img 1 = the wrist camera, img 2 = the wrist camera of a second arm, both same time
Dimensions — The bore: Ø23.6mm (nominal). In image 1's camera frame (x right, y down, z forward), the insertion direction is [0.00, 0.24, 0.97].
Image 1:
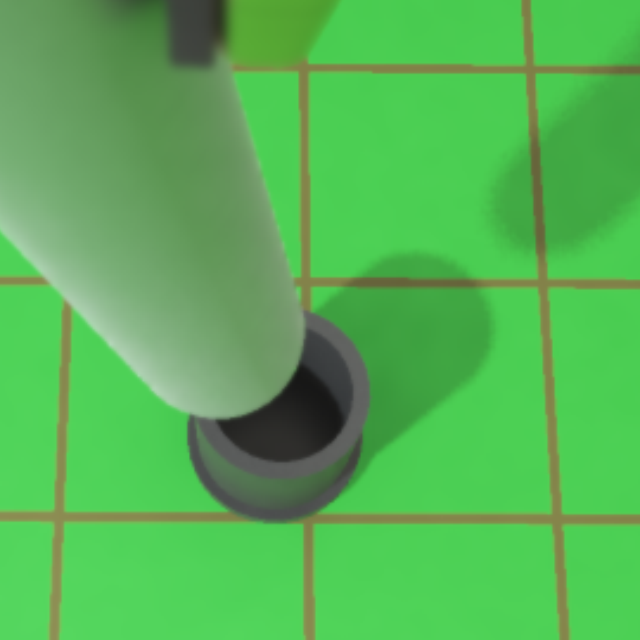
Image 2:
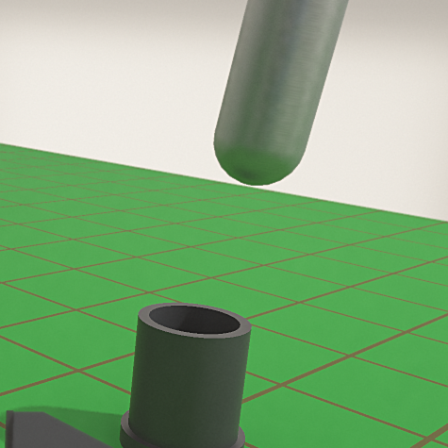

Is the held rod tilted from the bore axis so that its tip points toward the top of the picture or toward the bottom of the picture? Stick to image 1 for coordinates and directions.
up

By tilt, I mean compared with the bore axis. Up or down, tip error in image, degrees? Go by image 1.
Up 2°

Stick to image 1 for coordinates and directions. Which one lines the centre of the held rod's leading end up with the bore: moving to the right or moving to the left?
right

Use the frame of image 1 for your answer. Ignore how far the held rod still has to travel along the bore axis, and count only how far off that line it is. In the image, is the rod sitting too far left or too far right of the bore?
Left

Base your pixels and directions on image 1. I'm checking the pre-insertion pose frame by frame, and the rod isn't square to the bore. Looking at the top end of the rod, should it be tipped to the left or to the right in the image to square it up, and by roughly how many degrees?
To the right, about 8°

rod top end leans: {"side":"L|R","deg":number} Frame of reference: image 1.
{"side":"L","deg":8}

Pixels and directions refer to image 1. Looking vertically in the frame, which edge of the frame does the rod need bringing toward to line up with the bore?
The top edge

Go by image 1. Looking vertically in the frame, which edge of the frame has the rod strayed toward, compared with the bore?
The bottom edge

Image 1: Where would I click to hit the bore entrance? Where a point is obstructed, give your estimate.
[281, 391]

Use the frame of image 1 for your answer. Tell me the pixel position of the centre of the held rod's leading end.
[229, 352]

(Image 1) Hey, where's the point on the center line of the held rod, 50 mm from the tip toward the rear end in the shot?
[153, 220]

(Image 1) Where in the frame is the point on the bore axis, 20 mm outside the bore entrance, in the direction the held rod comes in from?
[286, 357]

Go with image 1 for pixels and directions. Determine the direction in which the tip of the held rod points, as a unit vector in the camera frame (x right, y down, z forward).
[0.14, 0.20, 0.97]

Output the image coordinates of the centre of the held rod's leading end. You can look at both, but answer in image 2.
[247, 183]

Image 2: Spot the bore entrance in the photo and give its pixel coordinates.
[194, 319]

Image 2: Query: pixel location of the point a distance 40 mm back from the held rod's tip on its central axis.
[292, 18]

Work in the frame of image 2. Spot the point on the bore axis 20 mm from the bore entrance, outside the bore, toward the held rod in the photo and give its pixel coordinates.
[202, 245]

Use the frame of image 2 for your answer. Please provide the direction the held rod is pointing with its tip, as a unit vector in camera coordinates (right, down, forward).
[-0.17, 0.93, 0.31]

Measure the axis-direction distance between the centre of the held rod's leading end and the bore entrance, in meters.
0.0370 m

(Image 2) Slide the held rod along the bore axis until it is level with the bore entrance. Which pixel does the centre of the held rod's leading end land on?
[230, 325]

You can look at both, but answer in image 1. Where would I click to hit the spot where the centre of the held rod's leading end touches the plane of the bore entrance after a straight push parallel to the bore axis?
[229, 416]
